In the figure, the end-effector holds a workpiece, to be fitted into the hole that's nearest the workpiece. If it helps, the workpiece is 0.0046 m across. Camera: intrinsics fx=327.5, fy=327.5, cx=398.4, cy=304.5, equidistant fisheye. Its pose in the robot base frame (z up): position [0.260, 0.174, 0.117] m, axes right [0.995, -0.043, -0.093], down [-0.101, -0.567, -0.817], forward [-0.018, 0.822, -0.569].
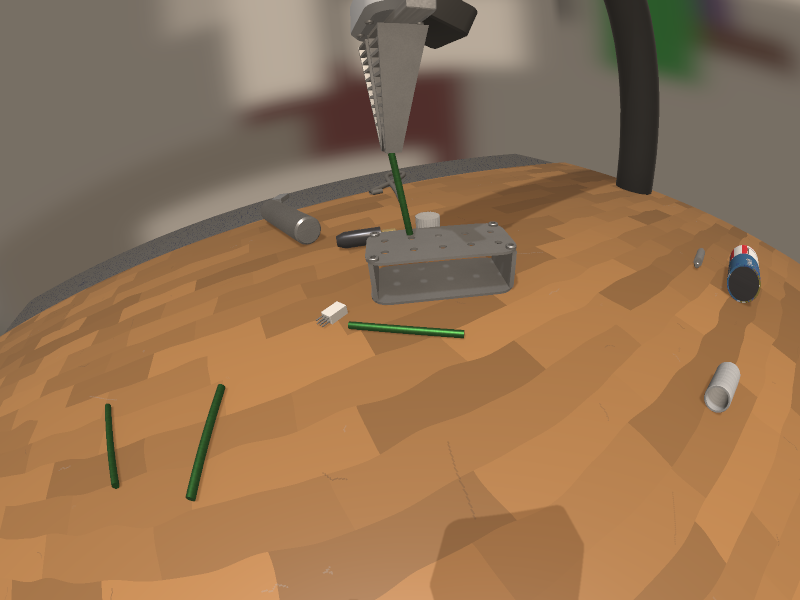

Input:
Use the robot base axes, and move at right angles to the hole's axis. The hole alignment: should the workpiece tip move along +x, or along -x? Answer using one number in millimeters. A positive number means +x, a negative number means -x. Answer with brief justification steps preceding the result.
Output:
Move right ≈ 0.9 mm, along [1.00, -0.04, 0.00]
Move farther from the camera ≈ -0.6 mm, along [0.04, 1.00, 0.00]
x: 0.9 × 1.0 + -0.6 × 0.04 = 0.9 mm
So: 0.9
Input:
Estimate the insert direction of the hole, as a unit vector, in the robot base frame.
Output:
[0.00, 0.00, -1.00]
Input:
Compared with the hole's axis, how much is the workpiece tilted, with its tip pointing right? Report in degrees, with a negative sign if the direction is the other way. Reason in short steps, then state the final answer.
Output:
Tip at [410, 234]
50 mm back along its center line: [393, 161]
If it were straight, that would be at [403, 160]
The difference has a component of 10.3 px left
At about 1.61 px/mm, that's 10.3 / 1.61 = 6.4 mm
Its rear end leans asin(6.4 / 50) = 7° that way, so its tip points right
So: 7
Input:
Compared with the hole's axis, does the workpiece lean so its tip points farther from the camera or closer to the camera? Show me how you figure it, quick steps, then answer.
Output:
If it were straight, the workpiece would be seen about 67° from end-on
It's seen about 74° from end-on
Its rear end leans 74 - 67 = 7° farther from the camera, so its tip points closer to the camera
So: closer
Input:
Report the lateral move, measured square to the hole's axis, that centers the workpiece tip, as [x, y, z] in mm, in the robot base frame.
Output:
[0.9, -0.7, 0.0]
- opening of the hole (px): [411, 238]
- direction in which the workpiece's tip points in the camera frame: [0.22, 0.86, 0.46]
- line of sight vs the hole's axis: 67°
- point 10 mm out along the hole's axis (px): [410, 224]
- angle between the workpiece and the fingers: 13°
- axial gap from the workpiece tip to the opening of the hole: 2.4 mm
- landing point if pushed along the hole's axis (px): [410, 237]
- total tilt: 10°
